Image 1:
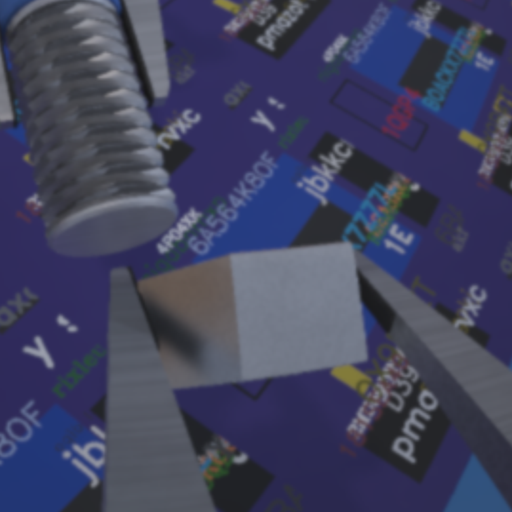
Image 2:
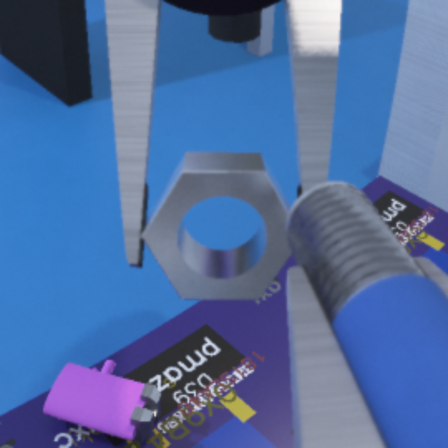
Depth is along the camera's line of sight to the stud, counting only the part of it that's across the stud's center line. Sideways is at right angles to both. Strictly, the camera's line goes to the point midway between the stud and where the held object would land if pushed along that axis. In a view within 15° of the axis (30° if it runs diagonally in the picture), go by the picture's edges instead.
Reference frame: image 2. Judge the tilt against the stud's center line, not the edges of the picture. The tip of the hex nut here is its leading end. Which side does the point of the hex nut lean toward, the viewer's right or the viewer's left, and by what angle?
The viewer's left, 4°
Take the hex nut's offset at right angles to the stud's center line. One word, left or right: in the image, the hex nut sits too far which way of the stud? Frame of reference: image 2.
left
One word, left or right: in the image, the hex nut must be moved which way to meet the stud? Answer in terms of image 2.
right
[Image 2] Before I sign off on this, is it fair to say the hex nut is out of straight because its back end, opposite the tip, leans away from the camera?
Yes
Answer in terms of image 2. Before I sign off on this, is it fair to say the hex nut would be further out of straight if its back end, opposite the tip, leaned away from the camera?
Yes
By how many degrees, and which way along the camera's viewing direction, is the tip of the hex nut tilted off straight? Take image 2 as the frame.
10° toward the camera
